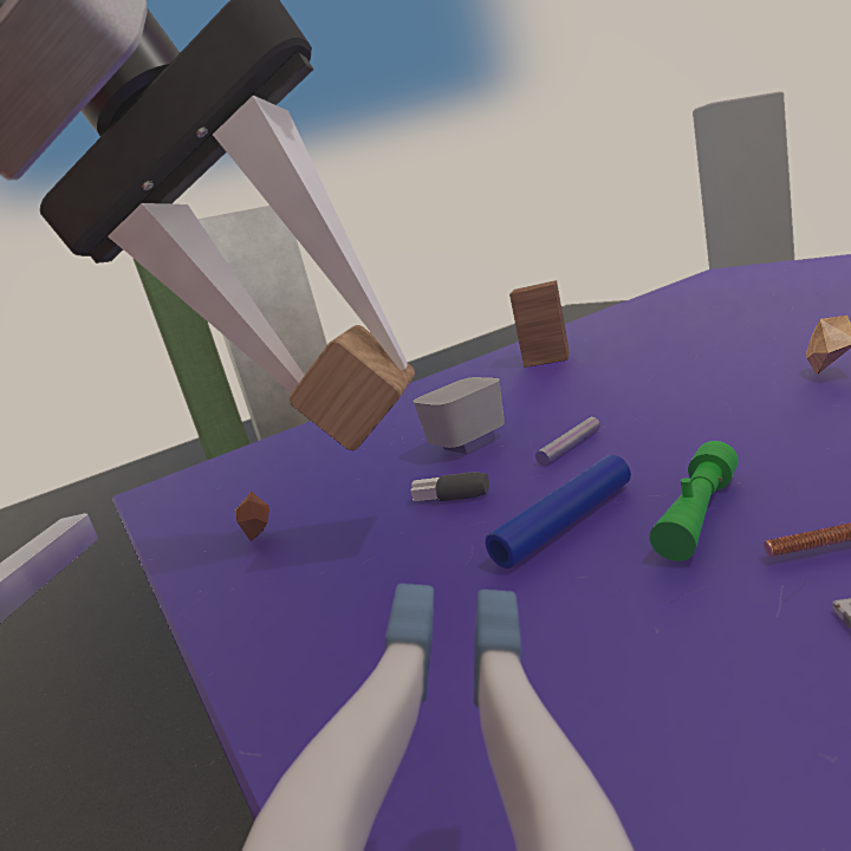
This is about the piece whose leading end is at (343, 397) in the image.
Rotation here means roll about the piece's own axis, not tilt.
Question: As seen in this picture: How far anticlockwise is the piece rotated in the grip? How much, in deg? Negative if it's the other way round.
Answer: 15
